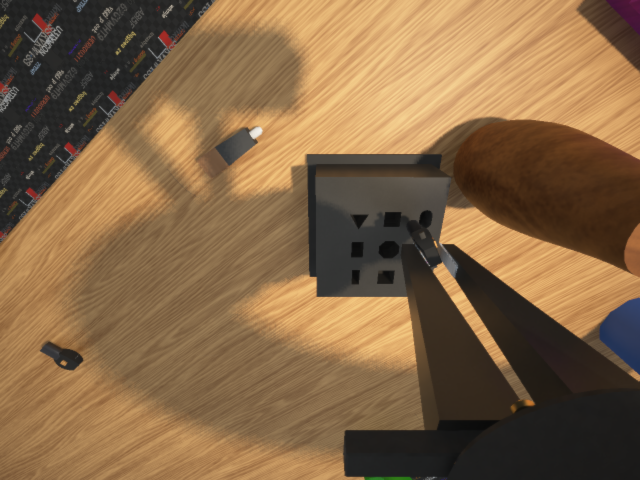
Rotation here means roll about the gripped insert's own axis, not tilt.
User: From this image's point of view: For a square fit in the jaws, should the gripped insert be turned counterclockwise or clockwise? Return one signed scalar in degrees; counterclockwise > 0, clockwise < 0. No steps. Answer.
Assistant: -28

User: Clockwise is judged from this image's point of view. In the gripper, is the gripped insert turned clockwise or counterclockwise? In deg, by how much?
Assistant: 28° counterclockwise

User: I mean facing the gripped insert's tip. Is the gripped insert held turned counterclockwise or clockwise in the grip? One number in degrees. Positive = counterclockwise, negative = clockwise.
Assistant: -28

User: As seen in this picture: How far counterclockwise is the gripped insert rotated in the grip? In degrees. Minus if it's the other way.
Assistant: 28
